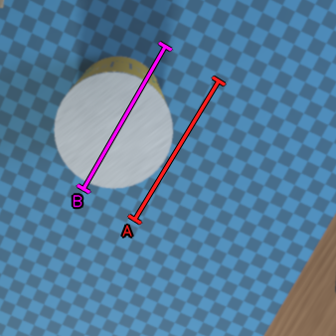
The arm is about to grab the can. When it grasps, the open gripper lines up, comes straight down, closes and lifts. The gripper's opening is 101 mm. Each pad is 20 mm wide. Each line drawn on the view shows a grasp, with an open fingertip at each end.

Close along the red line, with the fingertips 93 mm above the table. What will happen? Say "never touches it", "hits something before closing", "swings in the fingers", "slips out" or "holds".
slips out
